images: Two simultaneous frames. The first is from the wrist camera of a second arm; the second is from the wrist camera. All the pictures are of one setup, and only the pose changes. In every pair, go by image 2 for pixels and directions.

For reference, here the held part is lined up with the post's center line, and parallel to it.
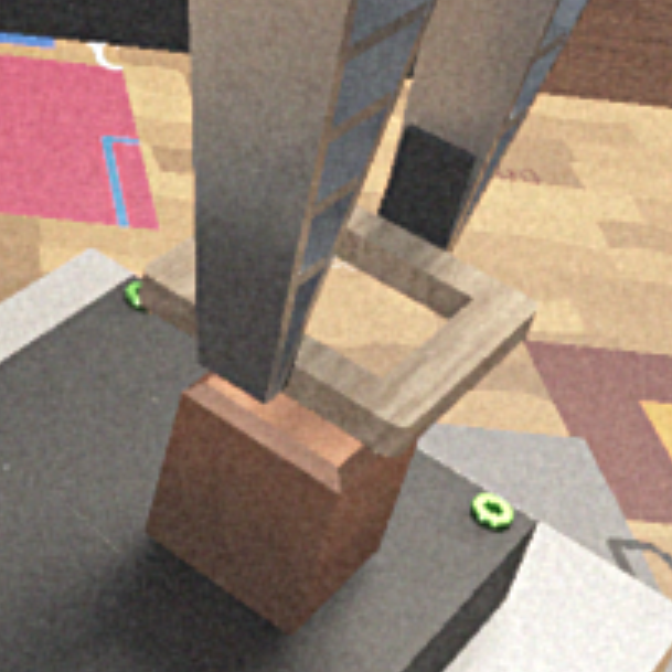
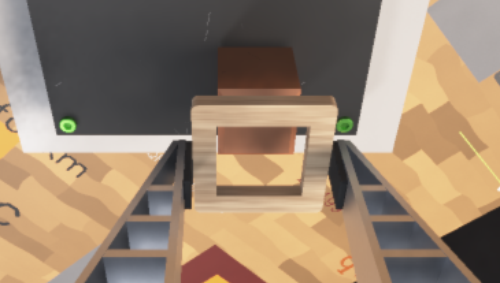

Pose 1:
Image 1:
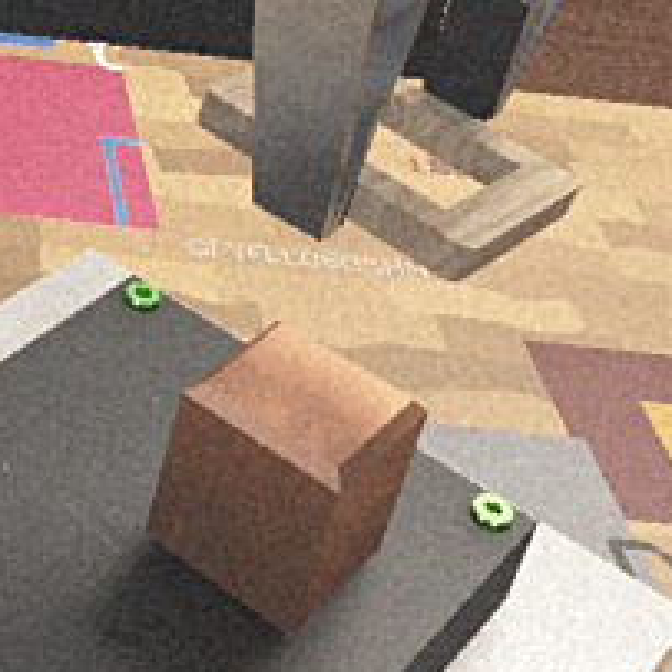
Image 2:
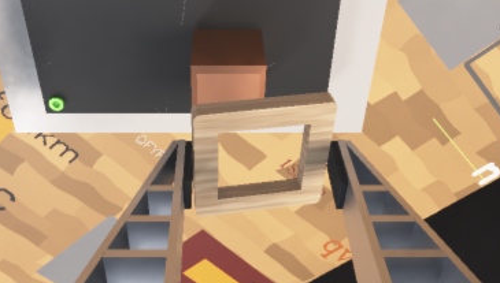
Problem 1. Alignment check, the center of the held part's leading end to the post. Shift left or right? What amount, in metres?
0.009 m left
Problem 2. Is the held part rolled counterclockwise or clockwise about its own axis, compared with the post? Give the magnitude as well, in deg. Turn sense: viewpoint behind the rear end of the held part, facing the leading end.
0°
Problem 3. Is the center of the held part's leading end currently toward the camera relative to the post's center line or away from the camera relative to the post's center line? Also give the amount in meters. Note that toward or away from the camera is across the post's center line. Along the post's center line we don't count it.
0.002 m toward
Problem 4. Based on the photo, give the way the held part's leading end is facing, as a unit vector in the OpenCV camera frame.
[-0.16, -0.68, 0.71]
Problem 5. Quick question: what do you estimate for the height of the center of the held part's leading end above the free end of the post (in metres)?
0.032

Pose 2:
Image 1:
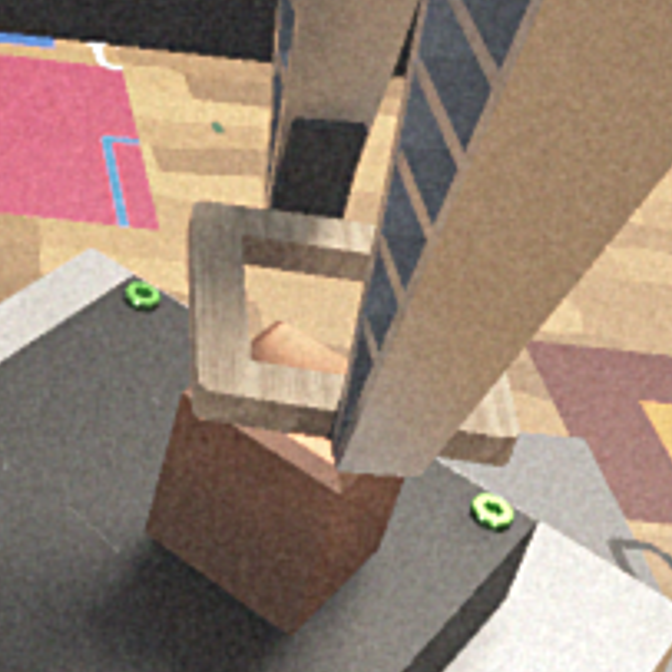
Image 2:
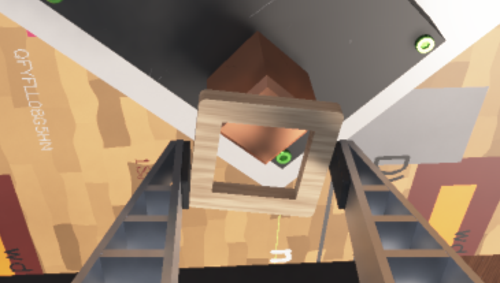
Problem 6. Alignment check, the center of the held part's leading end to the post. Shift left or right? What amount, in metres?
0.003 m right
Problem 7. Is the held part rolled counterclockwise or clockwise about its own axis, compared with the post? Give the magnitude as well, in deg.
36° counterclockwise
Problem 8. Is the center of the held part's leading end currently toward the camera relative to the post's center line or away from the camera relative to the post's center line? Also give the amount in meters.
0.001 m toward
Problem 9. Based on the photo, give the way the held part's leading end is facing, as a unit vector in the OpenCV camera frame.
[0.00, -0.64, 0.77]
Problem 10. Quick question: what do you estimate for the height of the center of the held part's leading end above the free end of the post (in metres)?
0.012
